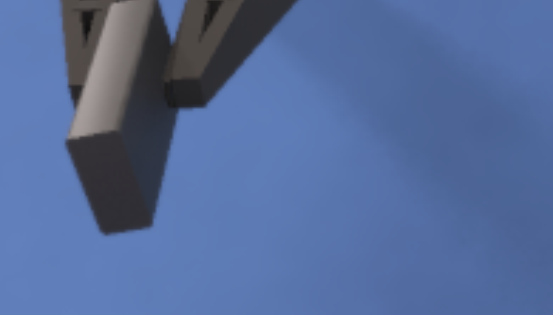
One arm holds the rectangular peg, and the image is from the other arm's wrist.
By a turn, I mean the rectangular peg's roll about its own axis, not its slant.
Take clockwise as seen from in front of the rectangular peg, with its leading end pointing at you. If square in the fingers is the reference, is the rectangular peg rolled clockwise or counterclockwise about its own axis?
counterclockwise
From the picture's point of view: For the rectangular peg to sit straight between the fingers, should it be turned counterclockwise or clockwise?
clockwise
